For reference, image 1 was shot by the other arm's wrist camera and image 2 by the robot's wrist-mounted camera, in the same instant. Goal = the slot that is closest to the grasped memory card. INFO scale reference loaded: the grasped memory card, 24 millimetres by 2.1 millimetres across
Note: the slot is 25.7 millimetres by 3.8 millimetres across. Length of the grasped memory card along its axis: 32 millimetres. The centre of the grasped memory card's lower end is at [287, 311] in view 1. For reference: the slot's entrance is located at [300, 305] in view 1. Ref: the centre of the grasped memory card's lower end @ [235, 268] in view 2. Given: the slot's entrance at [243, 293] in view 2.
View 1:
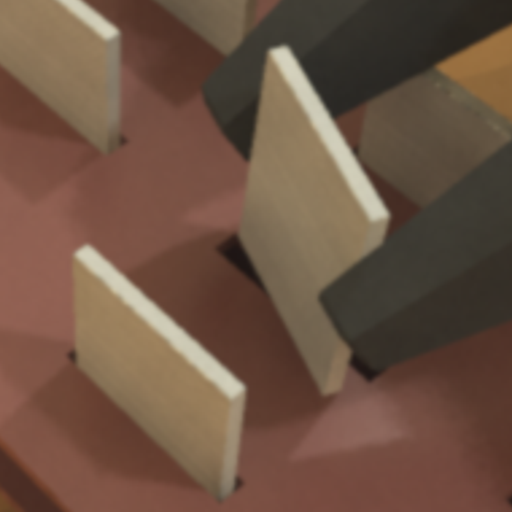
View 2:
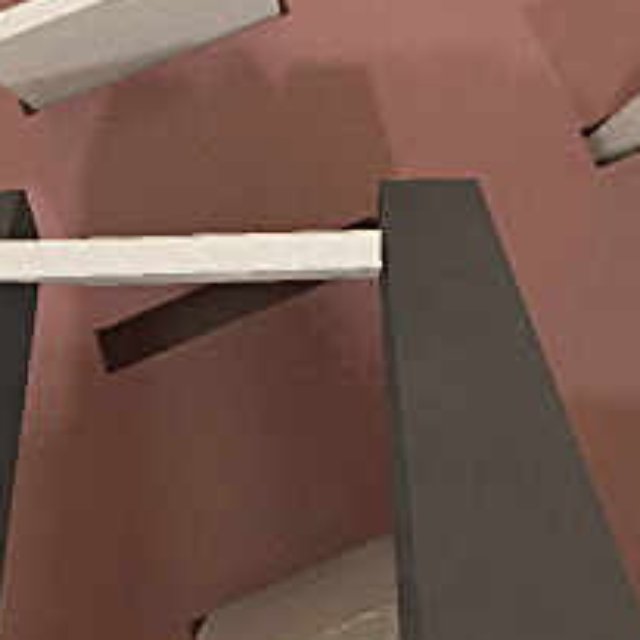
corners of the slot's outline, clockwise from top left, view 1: [213, 248], [236, 232], [392, 364], [369, 383]
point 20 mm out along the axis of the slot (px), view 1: [318, 196]
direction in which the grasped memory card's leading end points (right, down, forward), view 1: [-0.02, 0.58, 0.82]
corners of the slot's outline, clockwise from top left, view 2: [92, 331], [373, 214], [391, 256], [107, 375]
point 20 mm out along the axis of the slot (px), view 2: [217, 282]
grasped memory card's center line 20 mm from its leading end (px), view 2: [202, 261]
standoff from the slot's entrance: 0.4 mm
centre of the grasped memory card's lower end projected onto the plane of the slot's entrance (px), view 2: [236, 269]
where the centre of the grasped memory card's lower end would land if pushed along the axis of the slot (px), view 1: [287, 313]
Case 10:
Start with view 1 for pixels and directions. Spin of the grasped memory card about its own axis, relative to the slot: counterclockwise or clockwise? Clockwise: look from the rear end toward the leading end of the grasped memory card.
clockwise
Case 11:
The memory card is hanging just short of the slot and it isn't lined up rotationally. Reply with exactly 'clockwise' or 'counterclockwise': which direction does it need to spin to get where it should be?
counterclockwise
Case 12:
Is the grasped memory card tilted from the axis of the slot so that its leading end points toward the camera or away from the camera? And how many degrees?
0.0°
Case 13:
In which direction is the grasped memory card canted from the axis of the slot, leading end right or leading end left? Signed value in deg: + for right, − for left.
-2.0
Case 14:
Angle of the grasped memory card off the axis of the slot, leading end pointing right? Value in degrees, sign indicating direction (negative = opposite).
-2.0
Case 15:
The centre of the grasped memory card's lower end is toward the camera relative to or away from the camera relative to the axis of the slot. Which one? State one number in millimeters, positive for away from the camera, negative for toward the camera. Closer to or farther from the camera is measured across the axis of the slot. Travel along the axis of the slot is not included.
-1.6
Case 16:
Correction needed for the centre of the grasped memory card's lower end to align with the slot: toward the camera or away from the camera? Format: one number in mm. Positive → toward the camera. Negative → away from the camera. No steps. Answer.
-1.6
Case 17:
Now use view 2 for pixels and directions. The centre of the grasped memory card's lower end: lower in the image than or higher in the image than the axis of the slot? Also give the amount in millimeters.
2.0 mm higher
